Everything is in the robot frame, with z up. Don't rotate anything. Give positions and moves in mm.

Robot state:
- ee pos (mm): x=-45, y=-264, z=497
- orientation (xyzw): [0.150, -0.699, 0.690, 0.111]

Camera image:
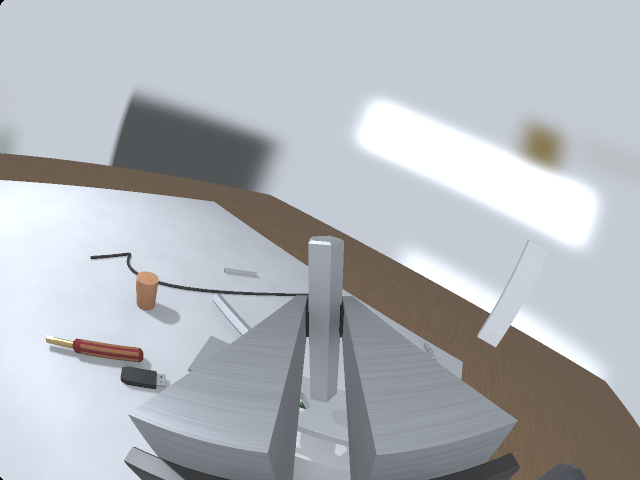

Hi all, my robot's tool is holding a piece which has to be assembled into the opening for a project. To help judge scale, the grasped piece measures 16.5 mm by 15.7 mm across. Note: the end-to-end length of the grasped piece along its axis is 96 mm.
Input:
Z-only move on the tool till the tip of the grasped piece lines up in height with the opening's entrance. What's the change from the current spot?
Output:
x=0, y=0, z=-15
